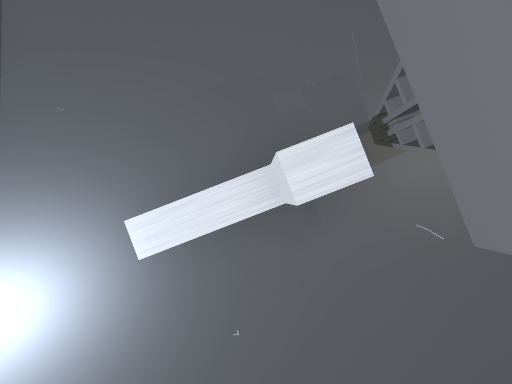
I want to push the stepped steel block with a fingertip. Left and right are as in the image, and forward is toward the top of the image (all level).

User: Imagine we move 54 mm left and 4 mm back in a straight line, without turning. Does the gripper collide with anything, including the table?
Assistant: Yes.
